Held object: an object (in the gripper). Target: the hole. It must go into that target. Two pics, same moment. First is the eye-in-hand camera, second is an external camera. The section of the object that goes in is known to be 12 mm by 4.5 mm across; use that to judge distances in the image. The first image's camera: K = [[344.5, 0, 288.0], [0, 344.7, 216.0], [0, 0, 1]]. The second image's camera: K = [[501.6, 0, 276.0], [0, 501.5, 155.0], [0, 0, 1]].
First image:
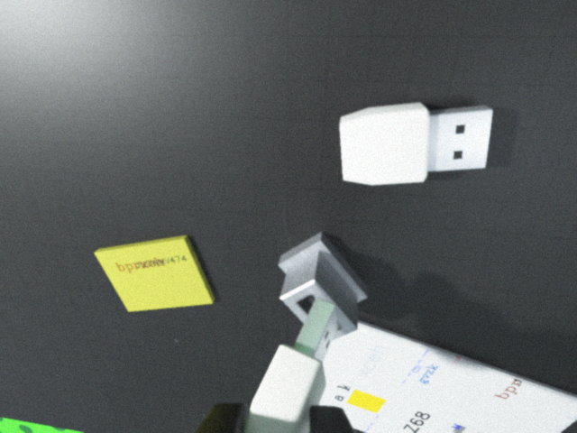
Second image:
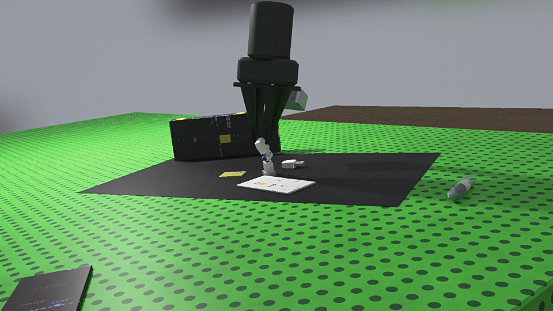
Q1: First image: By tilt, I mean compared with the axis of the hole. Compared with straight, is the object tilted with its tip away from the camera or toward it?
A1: It's tilted with its tip toward the camera.
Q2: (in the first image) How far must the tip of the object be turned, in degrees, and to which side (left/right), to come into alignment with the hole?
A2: 17 degrees, left
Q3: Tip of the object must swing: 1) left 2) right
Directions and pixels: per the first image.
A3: 1
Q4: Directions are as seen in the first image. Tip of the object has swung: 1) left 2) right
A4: 2
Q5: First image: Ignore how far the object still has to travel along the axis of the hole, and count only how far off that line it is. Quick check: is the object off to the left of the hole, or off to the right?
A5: It's off to the right.
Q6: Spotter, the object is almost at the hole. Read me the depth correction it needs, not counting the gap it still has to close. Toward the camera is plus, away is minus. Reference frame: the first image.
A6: -5 mm
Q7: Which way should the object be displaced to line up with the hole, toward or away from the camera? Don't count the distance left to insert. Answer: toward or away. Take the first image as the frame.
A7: away
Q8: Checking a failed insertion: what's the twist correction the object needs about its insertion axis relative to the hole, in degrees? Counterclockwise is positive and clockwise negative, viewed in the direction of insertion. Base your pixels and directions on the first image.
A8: 38°
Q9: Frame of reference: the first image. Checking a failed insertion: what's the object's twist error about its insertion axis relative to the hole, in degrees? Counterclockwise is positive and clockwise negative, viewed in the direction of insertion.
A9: -38°
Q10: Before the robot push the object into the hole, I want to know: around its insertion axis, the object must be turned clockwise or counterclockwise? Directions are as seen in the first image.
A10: Counterclockwise
